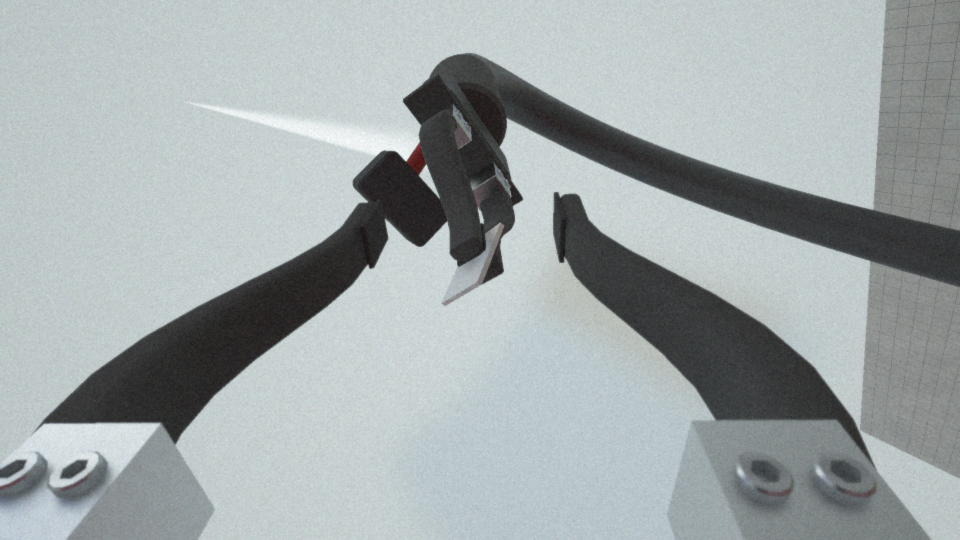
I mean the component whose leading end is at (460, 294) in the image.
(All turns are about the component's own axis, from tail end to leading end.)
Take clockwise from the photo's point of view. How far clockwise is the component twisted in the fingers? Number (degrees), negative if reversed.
-17
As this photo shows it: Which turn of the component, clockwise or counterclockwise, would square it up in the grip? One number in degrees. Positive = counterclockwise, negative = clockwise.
-17
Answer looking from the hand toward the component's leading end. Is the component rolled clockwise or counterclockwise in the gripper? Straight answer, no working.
clockwise
